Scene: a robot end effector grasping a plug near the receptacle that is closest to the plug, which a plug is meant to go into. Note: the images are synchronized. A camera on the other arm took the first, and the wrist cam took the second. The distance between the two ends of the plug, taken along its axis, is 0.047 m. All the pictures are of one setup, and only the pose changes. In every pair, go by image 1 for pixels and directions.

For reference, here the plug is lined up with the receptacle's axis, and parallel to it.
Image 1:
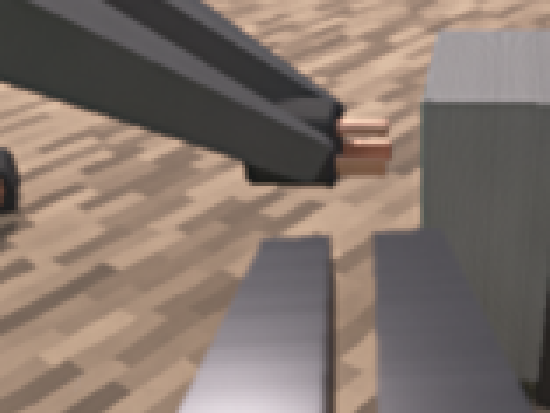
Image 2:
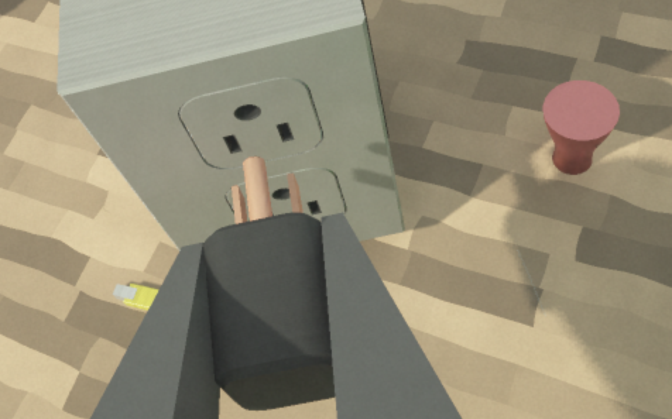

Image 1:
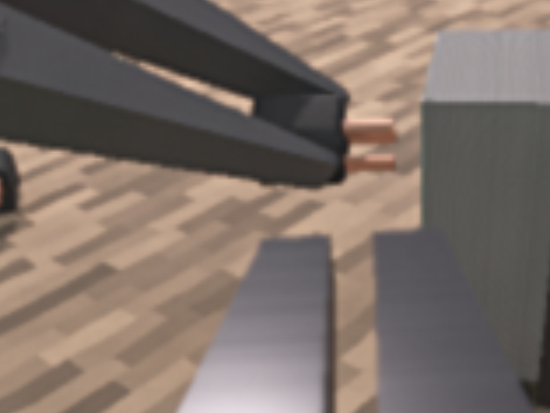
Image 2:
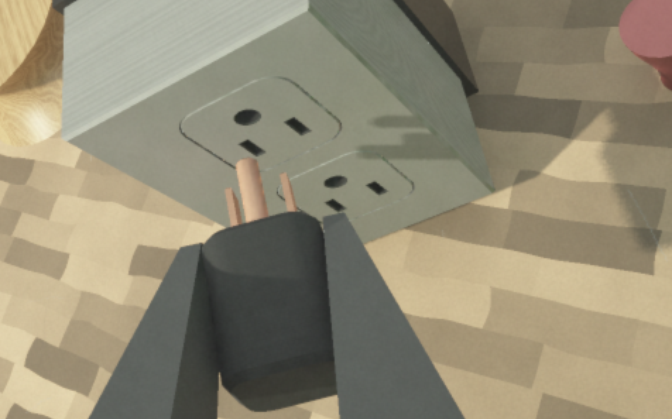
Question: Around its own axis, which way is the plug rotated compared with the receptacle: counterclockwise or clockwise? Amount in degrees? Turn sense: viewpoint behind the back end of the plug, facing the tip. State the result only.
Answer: clockwise, 21 deg

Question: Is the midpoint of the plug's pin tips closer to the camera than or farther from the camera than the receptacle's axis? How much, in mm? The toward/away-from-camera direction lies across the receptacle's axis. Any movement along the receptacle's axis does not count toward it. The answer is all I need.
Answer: farther, 3.1 mm

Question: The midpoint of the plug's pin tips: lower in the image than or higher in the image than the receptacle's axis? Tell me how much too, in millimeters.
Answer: higher, 2.1 mm

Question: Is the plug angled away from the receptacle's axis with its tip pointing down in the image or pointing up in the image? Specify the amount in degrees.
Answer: up, 3 deg
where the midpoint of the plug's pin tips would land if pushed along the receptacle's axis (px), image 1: (429, 139)

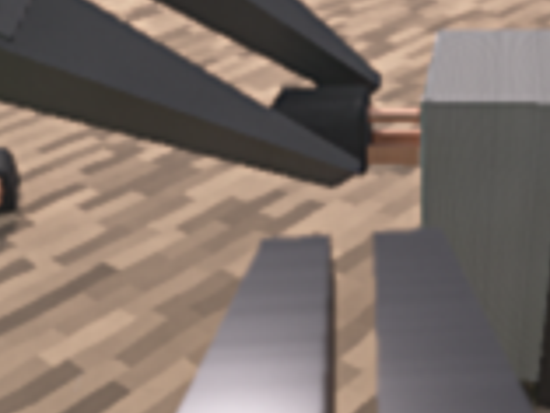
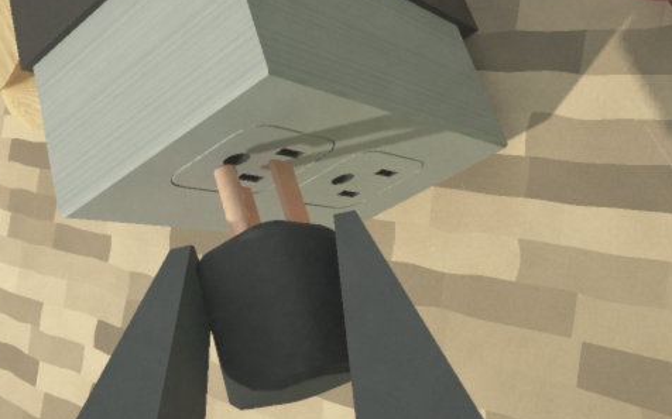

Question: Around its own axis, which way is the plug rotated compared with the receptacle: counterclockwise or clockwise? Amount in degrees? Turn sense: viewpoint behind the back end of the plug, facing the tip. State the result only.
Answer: 0 deg

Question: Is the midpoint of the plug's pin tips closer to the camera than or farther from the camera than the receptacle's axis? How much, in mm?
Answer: closer, 1.6 mm

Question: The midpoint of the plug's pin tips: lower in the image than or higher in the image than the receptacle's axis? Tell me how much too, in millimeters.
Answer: higher, 4.2 mm

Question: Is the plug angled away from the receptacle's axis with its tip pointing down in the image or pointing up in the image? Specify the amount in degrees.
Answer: 0 deg
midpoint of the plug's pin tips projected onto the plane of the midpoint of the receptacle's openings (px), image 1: (428, 133)

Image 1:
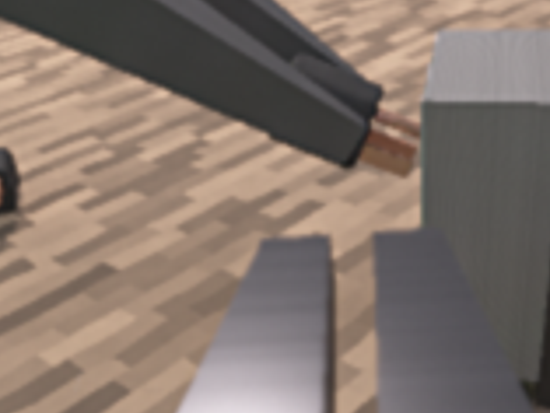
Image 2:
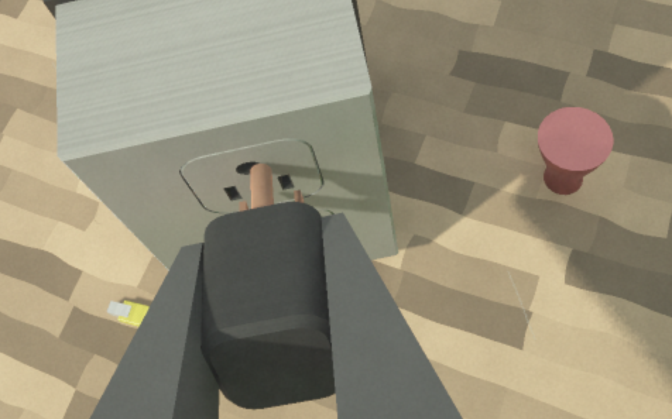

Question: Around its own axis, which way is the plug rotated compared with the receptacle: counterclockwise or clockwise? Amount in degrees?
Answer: counterclockwise, 1 deg

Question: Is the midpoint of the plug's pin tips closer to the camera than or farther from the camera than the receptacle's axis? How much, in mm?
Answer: closer, 2.3 mm

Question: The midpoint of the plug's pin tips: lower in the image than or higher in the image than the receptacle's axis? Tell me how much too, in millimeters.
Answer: lower, 1.1 mm

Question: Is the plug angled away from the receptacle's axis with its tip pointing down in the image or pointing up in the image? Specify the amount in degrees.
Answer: down, 20 deg
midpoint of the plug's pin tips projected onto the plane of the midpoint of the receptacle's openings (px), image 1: (427, 149)

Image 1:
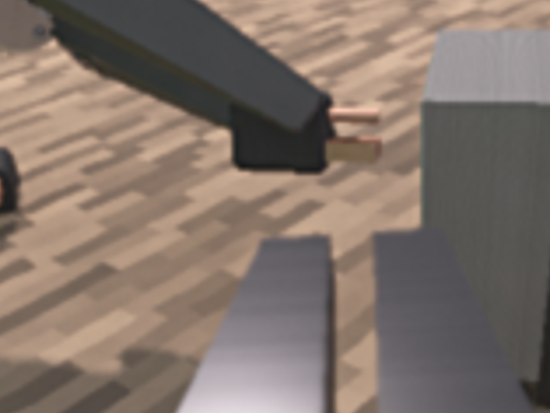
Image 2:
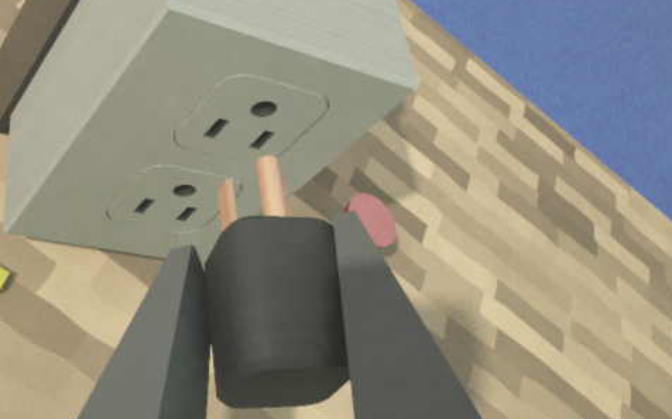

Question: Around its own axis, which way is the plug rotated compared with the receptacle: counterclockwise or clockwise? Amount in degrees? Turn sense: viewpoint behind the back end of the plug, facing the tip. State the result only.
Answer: counterclockwise, 15 deg

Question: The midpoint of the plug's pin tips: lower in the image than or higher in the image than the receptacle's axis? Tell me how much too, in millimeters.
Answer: higher, 3.2 mm

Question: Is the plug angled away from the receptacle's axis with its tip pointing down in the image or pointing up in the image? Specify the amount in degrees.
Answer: 0 deg
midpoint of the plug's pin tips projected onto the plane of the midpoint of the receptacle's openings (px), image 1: (428, 136)
